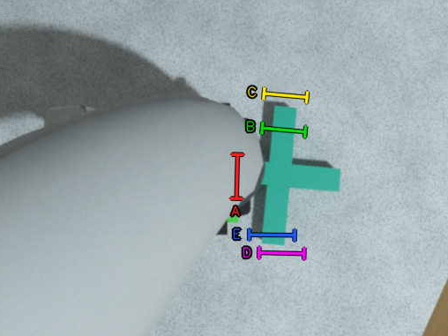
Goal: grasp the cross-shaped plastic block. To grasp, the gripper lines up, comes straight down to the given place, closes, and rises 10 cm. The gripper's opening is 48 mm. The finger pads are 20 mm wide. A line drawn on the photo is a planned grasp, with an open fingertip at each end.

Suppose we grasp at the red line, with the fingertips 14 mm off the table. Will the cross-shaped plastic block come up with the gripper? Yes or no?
Yes
